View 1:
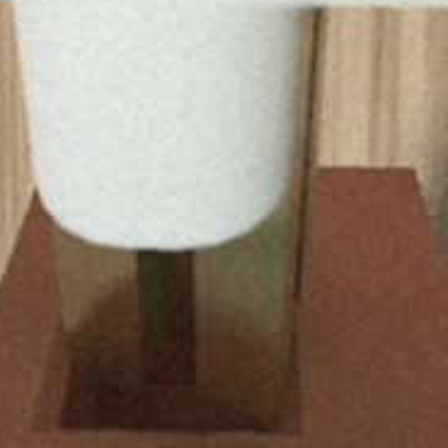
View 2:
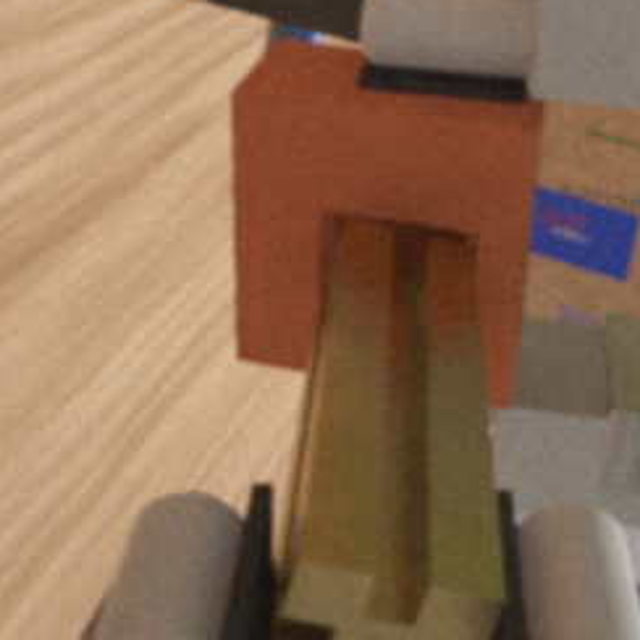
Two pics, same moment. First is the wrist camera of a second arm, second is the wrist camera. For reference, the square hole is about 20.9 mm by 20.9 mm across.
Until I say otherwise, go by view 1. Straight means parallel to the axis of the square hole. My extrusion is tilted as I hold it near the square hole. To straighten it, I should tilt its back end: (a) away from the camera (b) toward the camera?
a

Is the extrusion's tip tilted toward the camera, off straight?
No.

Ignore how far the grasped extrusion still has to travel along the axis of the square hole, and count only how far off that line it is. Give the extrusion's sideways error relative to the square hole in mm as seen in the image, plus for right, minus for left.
+2.2 mm

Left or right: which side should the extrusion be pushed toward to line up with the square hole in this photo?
left

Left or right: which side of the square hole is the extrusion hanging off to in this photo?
right

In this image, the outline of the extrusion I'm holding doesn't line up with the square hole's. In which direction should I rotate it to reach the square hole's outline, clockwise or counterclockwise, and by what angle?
Counterclockwise, 13°.

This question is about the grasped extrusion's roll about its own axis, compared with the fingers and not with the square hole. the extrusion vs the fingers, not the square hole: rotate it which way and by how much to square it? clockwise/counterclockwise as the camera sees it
counterclockwise, 13°

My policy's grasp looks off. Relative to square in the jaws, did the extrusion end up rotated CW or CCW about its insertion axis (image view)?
CW
